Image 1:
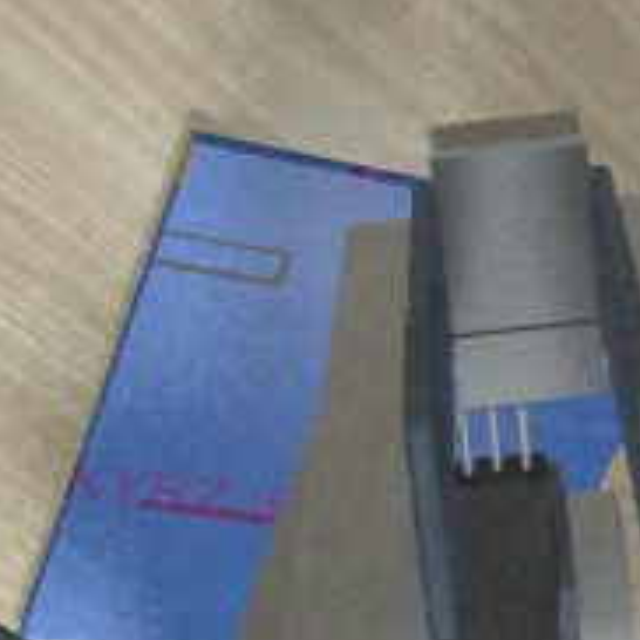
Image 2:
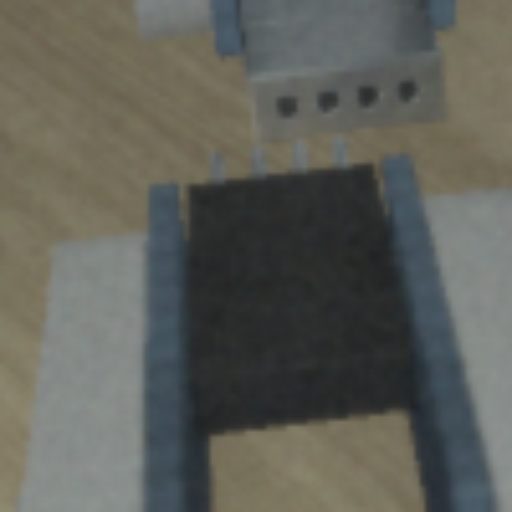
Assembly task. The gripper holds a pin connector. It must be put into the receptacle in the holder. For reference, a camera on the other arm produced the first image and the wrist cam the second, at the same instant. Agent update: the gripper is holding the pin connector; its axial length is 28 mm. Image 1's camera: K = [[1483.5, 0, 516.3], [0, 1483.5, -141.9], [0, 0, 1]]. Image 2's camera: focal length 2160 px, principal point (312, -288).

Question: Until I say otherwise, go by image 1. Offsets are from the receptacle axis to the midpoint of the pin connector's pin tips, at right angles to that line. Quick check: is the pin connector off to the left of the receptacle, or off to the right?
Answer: It's off to the left.

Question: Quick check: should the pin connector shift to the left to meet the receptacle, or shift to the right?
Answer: It should shift to the right.

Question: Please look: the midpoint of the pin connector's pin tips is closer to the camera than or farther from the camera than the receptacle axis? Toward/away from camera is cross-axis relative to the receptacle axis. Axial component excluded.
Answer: farther

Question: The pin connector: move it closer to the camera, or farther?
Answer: Closer

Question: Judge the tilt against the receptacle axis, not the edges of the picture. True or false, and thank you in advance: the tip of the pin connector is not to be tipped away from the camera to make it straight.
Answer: True

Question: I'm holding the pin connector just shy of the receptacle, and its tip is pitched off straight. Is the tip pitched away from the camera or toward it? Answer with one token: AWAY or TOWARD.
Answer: AWAY

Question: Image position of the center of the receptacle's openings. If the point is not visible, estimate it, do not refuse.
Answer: (532, 384)

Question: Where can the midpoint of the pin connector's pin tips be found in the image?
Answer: (477, 408)

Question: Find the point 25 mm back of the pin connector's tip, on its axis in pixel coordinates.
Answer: (498, 637)

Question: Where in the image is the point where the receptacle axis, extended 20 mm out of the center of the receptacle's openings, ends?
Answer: (550, 568)

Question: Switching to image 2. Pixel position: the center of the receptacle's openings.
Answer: (348, 100)

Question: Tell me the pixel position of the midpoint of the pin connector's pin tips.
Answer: (277, 151)

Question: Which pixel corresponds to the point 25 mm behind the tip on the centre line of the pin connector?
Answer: (302, 368)

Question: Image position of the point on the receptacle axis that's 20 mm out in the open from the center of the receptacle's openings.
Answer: (386, 264)

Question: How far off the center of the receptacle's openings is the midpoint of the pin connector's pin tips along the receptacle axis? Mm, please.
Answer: 2.9 mm

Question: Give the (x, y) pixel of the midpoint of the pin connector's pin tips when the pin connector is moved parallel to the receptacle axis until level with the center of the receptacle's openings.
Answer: (274, 129)

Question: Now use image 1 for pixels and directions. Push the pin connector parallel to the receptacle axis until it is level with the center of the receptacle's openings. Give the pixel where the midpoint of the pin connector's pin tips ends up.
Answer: (474, 380)
